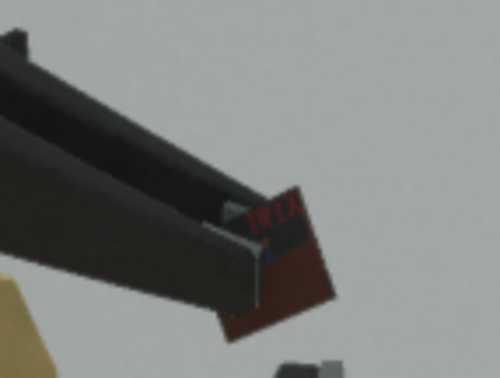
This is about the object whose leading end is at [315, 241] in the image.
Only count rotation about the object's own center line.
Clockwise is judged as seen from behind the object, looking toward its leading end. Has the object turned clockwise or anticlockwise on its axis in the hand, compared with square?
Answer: Anticlockwise

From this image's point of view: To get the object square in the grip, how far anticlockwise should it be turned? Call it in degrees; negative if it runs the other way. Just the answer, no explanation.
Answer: 24

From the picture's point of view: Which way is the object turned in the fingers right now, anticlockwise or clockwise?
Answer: Clockwise

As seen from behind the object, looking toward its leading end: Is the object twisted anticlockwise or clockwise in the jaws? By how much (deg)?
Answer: Anticlockwise, 24°
